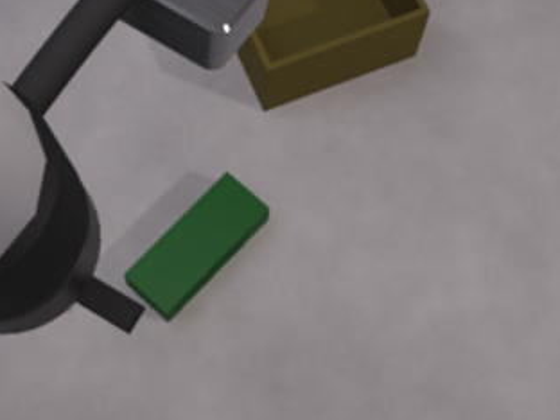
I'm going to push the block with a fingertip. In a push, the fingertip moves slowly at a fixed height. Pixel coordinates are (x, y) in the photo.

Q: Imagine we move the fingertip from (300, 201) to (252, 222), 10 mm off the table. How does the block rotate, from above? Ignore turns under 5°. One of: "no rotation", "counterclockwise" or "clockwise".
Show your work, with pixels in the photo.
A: In the photo, it goes mostly left.
The center of mass is at (197, 246).
The push's line passes through the center of mass.
Pushing left, through the center of mass, slides it with almost no turn.
Answer: no rotation
